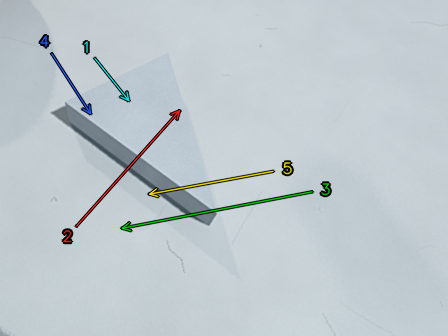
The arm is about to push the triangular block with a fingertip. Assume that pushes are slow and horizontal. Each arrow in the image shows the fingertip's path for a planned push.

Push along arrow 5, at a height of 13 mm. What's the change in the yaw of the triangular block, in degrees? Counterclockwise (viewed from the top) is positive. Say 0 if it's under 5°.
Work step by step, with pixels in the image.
The push goes from (273, 171) to (149, 194).
In the image, it goes mostly left.
The center of mass is at (146, 126). Projected to the push's height, it's at (147, 121).
The push's line passes below the center of mass.
Pushing left, below the center of mass, turns it clockwise.
Answer: -39
